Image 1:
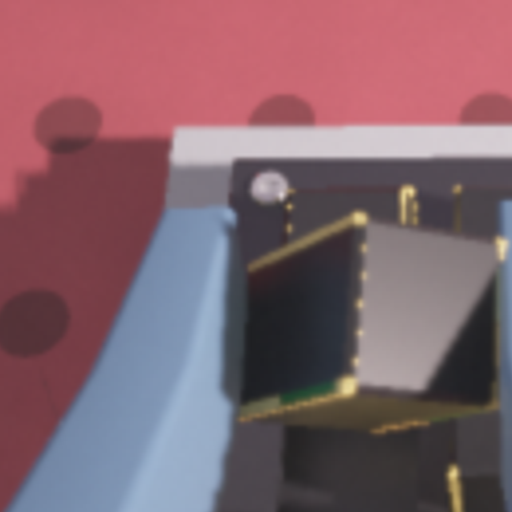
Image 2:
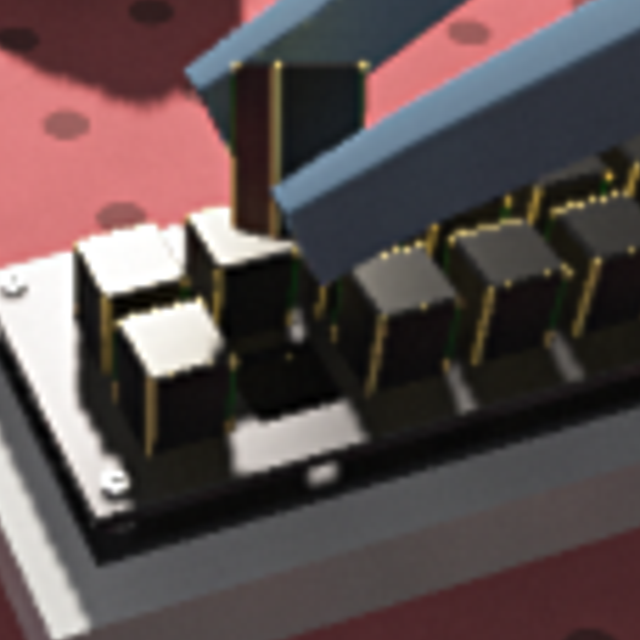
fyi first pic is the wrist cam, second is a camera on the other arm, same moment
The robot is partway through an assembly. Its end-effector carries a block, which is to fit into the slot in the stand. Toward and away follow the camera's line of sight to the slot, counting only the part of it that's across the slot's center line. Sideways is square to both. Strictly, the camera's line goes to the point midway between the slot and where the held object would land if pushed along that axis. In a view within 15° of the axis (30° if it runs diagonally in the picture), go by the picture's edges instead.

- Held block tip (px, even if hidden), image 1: (310, 350)
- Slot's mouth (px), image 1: (349, 451)
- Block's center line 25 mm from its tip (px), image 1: (431, 311)
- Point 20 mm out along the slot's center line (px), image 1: (330, 397)
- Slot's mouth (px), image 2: (283, 380)
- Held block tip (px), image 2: (296, 234)
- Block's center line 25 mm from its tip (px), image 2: (298, 63)
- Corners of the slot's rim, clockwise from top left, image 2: (220, 360), (307, 337), (348, 400), (258, 425)
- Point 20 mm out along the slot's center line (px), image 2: (293, 290)
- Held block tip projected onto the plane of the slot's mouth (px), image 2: (280, 383)
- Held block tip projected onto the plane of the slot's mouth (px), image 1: (345, 444)
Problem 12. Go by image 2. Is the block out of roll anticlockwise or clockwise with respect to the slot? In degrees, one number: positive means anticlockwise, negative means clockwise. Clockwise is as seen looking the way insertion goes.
1
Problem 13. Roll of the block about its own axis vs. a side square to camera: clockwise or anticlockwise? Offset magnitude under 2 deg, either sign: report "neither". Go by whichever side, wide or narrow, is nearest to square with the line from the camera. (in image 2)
Anticlockwise
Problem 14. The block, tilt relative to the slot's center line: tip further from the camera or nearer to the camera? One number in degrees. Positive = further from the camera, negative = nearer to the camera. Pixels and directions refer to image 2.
-34
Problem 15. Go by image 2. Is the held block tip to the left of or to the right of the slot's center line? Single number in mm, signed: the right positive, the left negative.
-0.4
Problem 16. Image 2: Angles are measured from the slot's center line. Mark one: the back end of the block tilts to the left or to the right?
left
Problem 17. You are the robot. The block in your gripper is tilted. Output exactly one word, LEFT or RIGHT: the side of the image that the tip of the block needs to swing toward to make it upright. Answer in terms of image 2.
LEFT
